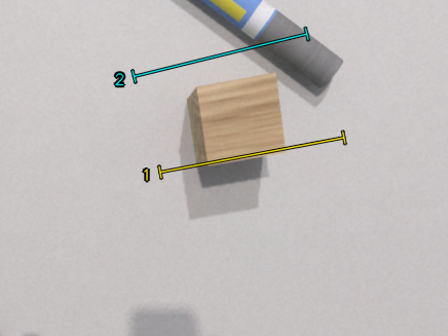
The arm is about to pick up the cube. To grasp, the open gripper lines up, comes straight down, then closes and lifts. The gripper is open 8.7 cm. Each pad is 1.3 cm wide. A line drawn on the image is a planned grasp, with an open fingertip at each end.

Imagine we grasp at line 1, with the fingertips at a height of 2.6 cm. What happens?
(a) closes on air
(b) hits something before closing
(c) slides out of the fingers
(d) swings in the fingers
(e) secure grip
e
